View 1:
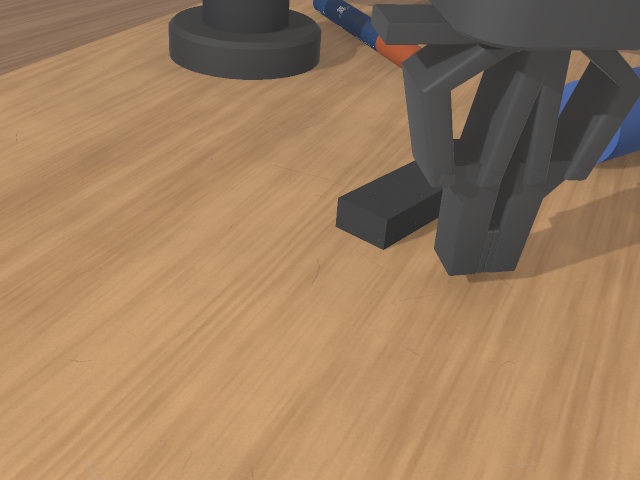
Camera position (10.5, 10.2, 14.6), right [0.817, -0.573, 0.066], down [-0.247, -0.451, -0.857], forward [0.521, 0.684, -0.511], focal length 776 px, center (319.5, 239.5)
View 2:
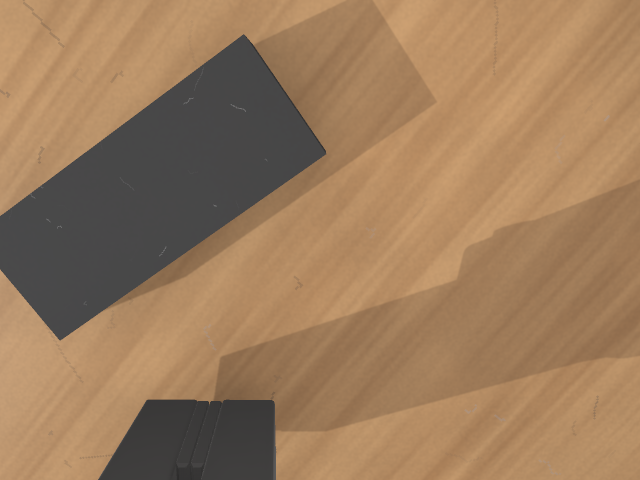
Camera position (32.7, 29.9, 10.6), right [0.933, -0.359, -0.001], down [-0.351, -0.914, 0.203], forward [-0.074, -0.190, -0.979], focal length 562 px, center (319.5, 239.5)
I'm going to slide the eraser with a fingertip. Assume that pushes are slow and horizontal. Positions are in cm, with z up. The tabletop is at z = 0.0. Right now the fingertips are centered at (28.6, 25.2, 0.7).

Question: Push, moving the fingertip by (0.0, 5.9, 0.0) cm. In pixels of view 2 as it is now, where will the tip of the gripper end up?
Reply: (75, 145)

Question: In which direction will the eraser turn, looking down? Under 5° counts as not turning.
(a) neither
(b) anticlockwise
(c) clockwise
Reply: c
